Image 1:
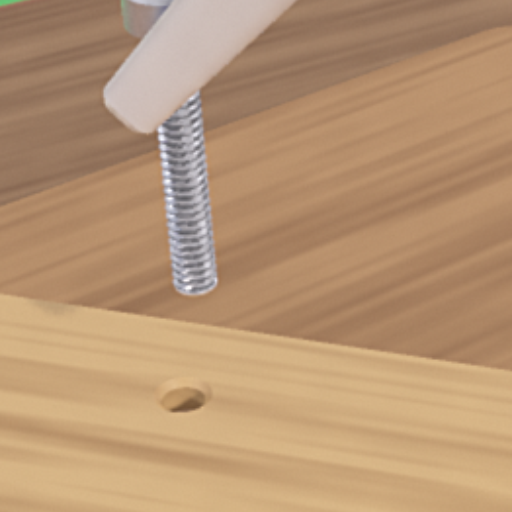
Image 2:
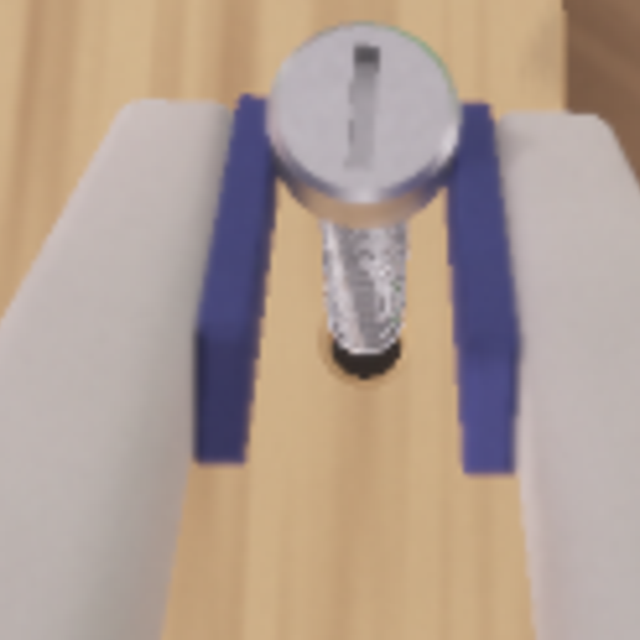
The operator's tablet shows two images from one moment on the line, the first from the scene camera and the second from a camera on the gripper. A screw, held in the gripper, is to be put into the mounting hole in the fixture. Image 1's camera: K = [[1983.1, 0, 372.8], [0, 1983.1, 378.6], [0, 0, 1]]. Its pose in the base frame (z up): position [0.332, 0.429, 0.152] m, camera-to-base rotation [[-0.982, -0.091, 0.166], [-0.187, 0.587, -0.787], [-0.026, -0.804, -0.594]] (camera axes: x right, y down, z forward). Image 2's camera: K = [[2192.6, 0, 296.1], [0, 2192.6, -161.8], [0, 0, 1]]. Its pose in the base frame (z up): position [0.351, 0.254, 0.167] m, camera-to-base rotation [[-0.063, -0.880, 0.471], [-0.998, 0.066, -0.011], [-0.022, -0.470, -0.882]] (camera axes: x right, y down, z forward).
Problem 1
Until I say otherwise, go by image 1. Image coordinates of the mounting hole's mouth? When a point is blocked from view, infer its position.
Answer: (182, 394)
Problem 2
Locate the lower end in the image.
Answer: (195, 284)
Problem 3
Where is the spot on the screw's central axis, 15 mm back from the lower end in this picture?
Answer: (184, 169)
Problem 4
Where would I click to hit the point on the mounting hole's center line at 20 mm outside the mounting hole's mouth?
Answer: (168, 251)
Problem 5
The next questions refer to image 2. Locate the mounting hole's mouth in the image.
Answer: (366, 339)
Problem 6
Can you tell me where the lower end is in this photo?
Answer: (365, 317)
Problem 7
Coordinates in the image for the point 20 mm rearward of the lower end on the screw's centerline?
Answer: (364, 218)
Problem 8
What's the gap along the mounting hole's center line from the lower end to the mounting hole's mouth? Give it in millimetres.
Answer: 16.1 mm
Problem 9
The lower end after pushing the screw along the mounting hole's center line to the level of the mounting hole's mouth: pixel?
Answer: (364, 381)
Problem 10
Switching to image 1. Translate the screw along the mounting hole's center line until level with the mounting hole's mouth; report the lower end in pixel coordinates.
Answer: (206, 398)
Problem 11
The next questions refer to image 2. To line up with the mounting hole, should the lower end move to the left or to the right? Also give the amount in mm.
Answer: 0.2 mm right
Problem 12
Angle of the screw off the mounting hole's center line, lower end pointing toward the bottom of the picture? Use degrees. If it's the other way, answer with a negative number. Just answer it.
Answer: 0
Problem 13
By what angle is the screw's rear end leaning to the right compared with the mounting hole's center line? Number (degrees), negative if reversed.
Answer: -1
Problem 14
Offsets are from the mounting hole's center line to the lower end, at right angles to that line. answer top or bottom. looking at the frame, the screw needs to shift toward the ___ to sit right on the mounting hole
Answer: top
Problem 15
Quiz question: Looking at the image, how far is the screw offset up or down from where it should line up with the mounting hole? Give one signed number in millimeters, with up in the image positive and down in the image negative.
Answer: -3.0 mm
